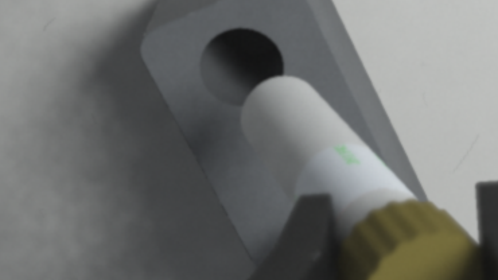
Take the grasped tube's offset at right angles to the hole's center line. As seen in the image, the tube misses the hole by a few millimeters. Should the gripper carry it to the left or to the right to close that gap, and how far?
To the left, 8.9 mm
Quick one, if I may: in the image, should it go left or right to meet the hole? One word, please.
left
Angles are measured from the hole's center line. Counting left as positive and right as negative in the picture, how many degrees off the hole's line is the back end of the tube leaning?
-16°
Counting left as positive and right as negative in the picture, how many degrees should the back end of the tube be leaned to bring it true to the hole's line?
16°
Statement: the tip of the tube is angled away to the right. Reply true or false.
false
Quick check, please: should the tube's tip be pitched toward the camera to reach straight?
Yes
